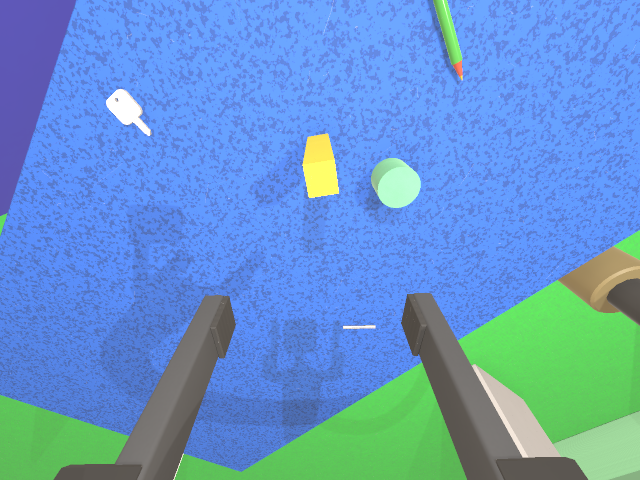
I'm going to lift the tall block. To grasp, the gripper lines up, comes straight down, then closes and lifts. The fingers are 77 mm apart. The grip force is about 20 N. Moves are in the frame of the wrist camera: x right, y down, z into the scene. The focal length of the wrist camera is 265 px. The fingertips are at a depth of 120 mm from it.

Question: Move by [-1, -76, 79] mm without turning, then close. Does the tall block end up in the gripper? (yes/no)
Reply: yes

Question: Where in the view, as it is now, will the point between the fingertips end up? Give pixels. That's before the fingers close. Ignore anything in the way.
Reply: [317, 179]

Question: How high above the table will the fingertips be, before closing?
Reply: 117 mm
